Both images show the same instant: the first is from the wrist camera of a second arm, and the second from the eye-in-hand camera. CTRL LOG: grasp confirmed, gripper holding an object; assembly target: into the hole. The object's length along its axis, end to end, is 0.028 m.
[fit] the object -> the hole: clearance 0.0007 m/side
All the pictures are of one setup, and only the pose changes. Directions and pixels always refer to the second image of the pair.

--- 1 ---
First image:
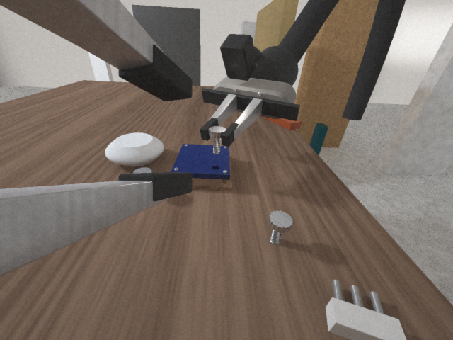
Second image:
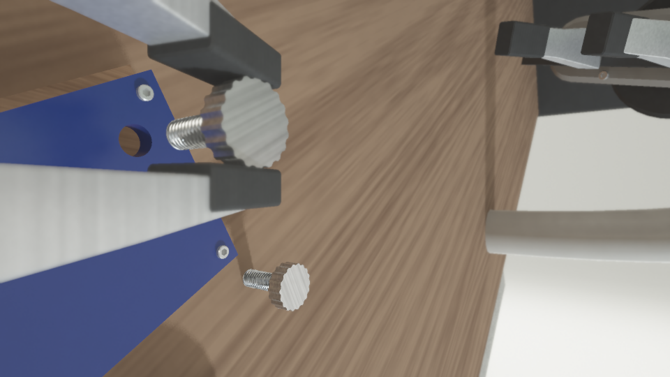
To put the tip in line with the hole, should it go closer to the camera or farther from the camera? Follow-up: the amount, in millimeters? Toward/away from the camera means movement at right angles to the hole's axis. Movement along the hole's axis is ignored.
0 mm
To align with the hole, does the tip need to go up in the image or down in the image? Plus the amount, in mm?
0 mm
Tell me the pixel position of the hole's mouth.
(135, 140)

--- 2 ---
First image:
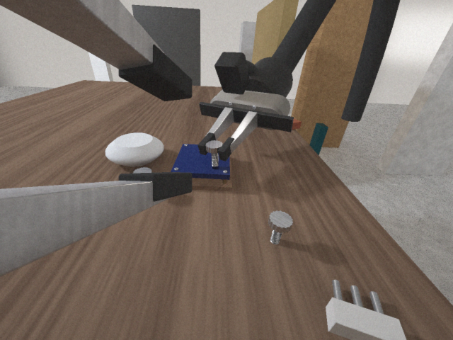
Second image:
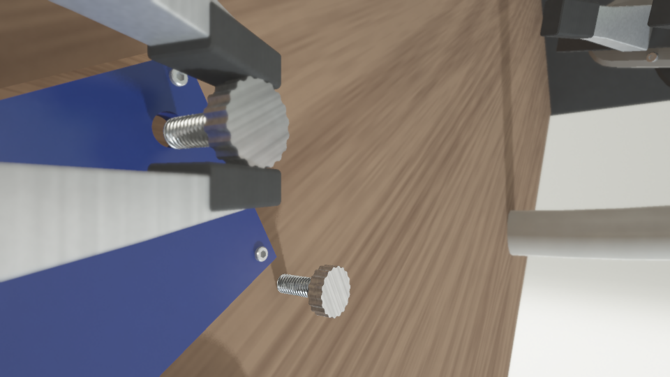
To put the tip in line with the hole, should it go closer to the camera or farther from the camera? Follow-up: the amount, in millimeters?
Farther, 1 mm
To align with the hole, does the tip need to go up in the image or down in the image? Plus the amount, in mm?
Up, 1 mm
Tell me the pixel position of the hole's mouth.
(169, 129)

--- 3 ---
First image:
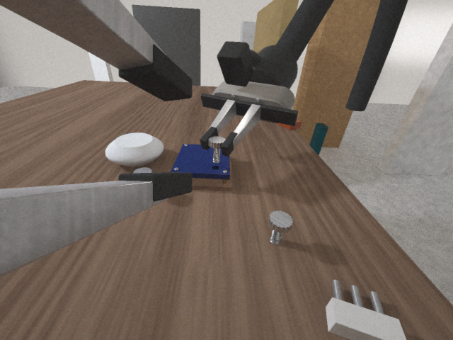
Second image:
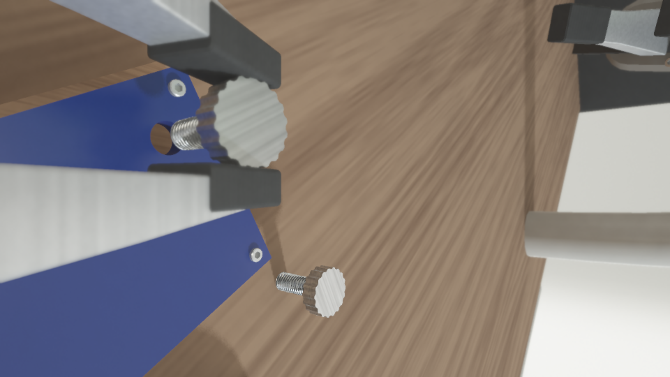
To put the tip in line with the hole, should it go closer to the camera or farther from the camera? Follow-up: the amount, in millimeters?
0 mm
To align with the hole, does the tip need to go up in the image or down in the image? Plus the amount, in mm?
0 mm
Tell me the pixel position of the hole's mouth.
(167, 138)

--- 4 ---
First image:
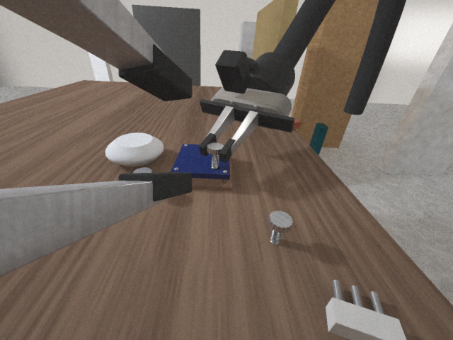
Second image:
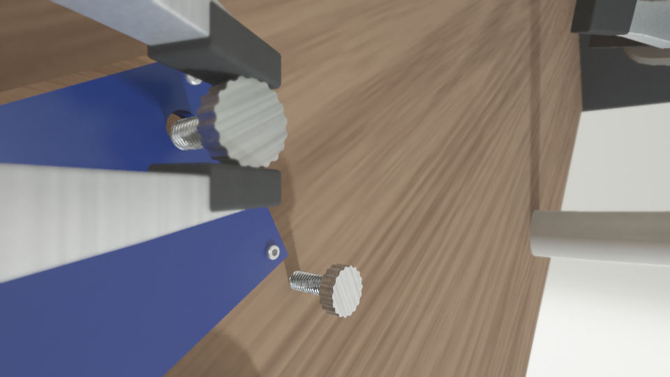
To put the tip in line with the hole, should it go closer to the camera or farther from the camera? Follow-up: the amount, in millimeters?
Farther, 1 mm
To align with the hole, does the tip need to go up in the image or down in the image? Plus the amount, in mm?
Up, 2 mm
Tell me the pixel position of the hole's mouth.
(184, 128)

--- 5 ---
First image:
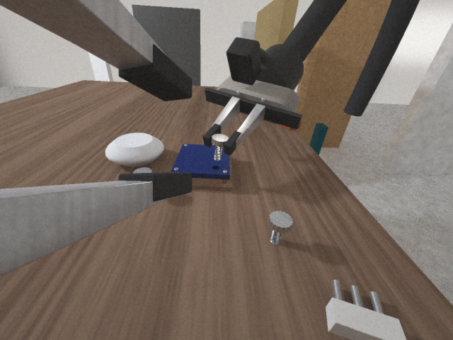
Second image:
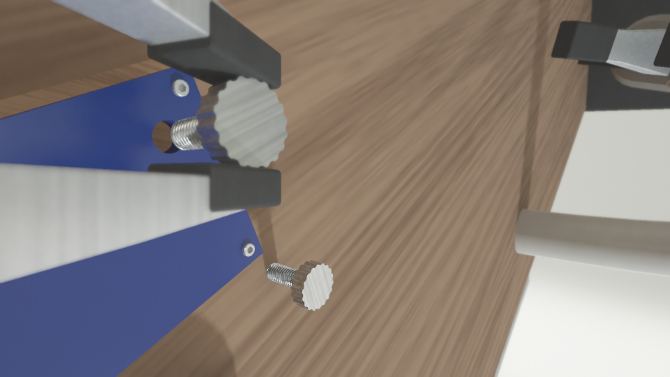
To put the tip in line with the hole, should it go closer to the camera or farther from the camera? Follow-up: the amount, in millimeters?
Farther, 2 mm
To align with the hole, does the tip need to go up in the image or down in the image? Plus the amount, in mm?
0 mm
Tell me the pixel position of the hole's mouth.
(169, 136)
